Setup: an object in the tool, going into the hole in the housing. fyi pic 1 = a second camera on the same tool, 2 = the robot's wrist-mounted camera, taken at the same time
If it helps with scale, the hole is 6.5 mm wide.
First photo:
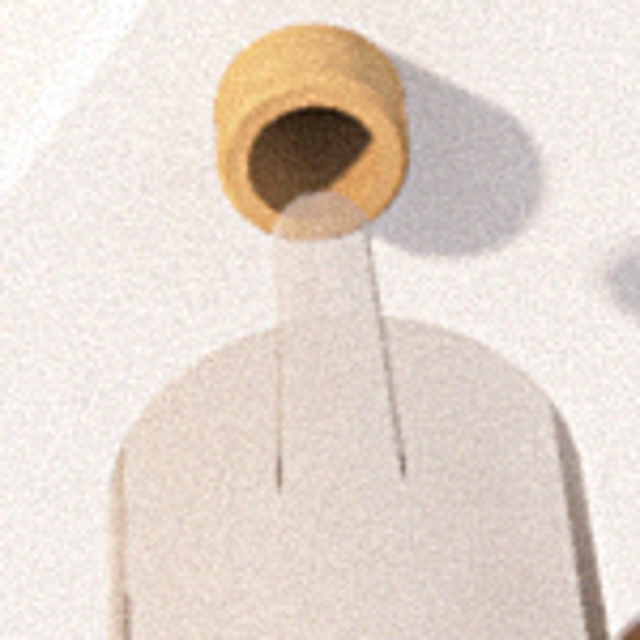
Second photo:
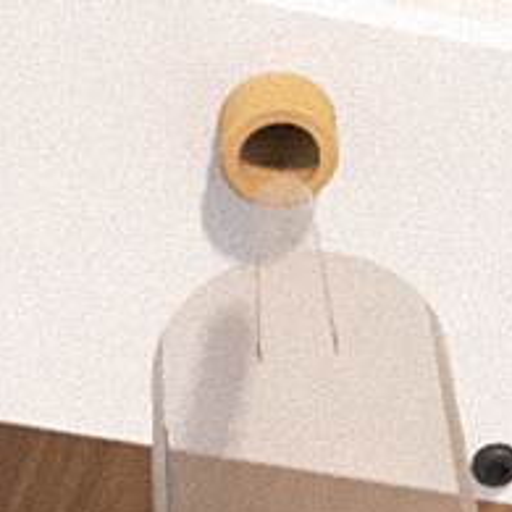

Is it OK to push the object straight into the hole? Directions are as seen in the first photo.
Yes. It's lined up and straight, so guide it straight in.
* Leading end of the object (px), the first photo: (321, 233)
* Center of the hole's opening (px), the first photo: (313, 163)
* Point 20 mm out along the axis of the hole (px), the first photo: (332, 408)
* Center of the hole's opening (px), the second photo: (279, 158)
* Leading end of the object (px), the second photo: (283, 202)
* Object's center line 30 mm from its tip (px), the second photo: (307, 451)
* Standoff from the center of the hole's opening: 5.9 mm
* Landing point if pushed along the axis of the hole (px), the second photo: (279, 160)
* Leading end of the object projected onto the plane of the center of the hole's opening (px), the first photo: (315, 164)
